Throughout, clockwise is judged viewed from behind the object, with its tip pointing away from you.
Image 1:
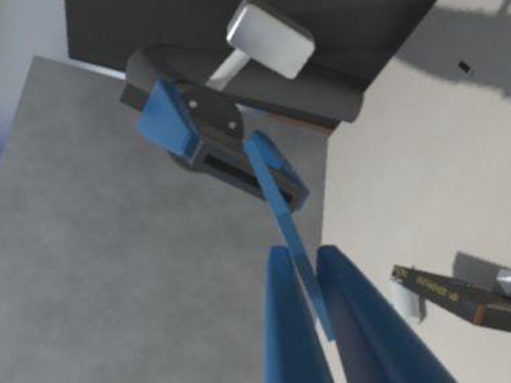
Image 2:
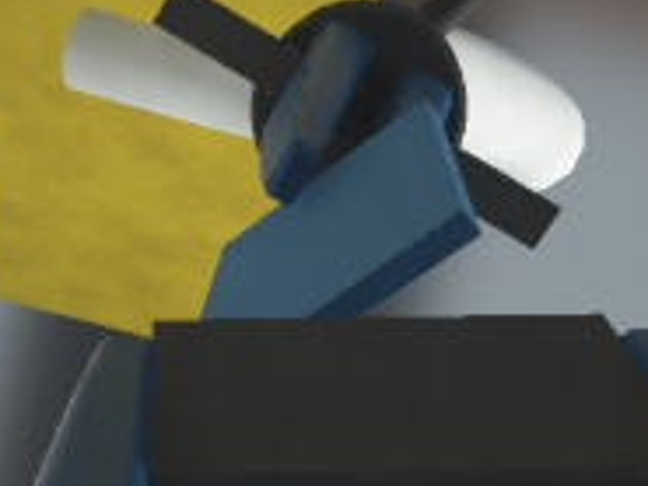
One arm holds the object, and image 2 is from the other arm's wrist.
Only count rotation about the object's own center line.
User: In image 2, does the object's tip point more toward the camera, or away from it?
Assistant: Toward
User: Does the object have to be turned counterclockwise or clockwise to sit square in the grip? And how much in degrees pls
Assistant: Clockwise, 22.9°
